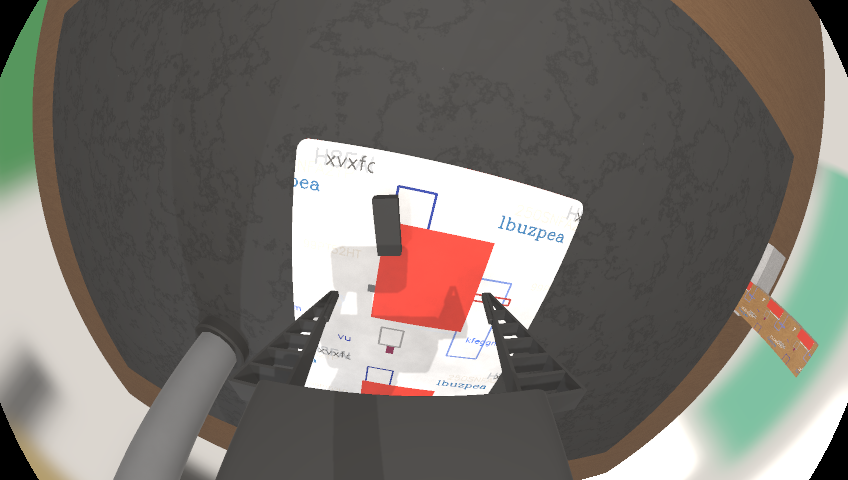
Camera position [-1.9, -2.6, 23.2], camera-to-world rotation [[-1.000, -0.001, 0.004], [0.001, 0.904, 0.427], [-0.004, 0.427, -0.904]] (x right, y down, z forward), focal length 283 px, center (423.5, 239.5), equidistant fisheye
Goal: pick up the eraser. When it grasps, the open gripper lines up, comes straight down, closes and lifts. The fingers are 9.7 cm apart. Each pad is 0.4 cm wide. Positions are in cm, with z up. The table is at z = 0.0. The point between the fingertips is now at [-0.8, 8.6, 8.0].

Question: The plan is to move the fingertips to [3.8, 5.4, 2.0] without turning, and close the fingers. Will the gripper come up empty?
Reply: Yes.
